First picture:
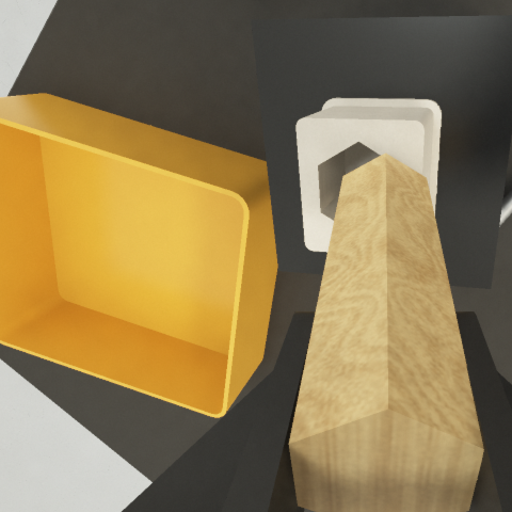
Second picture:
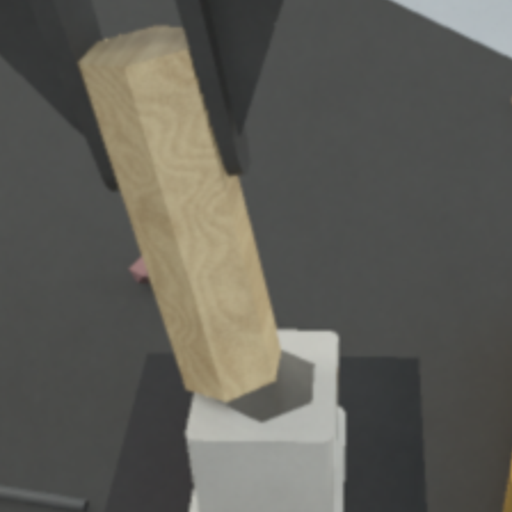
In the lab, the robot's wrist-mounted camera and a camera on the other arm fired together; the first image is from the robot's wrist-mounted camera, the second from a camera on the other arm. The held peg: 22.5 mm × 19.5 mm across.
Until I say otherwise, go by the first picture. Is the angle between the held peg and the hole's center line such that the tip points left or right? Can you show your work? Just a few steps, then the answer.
Tip at (384, 199)
50 mm back along its center line: (384, 335)
If it were straight, that would be at (323, 297)
The difference has a component of 58.3 px right
At about 6.68 px/mm, that's 58.3 / 6.68 = 8.7 mm
Its tail end leans asin(8.7 / 50) = 10° that way, so its tip points left
Answer: left
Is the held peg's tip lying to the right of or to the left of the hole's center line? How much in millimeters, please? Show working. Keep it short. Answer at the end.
Tip at (384, 199), hole at (359, 191)
Gap along the axis ≈ 3.5 mm
Pushed straight in, it lands at (386, 195)
Its miss has a component of 27.2 px right
Scale that way ≈ 3.97 px/mm
Offset = 27.2 / 3.97 = 6.9 mm
Answer: right, 6.9 mm
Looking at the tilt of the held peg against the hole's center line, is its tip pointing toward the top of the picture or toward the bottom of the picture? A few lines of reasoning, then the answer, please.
Tip at (384, 199)
50 mm back along its center line: (384, 335)
If it were straight, that would be at (323, 297)
The difference has a component of 35.8 px toward the bottom of the picture
At about 5.85 px/mm, that's 35.8 / 5.85 = 6.1 mm
Its tail end leans asin(6.1 / 50) = 7° that way, so its tip points toward the top of the picture
Answer: up
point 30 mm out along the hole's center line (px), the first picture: (324, 233)
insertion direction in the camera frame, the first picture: [0.20, -0.46, 0.87]
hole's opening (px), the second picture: (266, 382)
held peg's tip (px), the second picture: (234, 368)
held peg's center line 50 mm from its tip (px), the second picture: (175, 164)
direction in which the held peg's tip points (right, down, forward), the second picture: [0.13, 0.84, 0.53]
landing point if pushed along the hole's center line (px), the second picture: (235, 379)
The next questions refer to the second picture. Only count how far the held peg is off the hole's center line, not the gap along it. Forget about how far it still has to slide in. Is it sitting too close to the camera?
No
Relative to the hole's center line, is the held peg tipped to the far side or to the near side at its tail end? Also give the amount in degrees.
far side, 9°
